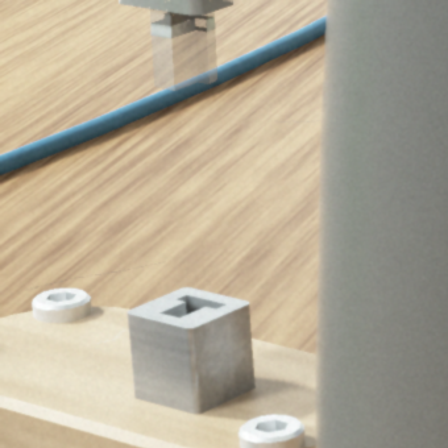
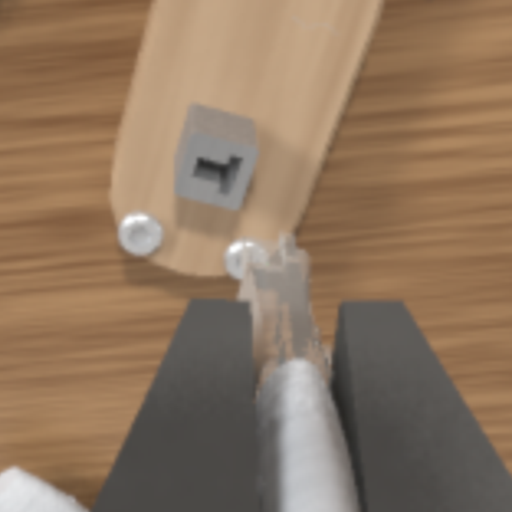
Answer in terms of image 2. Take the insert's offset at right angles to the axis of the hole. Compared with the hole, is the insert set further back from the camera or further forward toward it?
Further forward
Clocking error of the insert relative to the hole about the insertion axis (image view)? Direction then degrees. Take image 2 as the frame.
CCW 6 deg
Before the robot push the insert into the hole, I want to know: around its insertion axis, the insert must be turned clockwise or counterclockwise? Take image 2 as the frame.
Clockwise
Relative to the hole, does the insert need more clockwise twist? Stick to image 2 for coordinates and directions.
Yes.
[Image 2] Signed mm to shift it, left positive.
4.6 mm
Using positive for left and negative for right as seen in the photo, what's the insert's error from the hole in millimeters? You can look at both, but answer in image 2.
-4.6 mm
